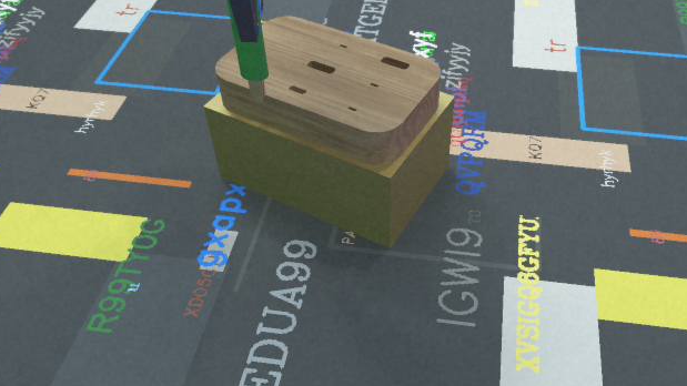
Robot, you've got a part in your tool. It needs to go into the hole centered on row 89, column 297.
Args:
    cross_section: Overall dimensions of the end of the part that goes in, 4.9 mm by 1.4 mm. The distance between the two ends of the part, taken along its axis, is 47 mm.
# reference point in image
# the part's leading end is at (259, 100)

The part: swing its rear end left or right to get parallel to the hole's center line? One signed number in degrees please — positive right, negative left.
0.0
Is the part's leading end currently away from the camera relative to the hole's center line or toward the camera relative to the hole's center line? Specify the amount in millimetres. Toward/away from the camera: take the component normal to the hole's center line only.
4 mm toward
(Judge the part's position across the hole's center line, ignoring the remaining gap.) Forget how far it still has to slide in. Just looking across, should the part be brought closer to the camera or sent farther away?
farther away
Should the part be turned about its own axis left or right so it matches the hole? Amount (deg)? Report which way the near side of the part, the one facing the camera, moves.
4.6° left
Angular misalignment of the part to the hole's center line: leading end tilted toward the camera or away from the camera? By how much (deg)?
0.0°
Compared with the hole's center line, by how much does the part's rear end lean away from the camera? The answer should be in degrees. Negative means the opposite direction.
0.0
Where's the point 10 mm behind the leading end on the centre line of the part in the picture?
(254, 73)
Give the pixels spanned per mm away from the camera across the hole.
2.0
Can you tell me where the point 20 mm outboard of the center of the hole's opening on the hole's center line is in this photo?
(291, 32)
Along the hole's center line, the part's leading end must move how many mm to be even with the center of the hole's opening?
1 mm
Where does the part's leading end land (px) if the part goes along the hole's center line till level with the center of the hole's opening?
(259, 102)
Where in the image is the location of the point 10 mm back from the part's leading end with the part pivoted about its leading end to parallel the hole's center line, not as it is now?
(254, 73)
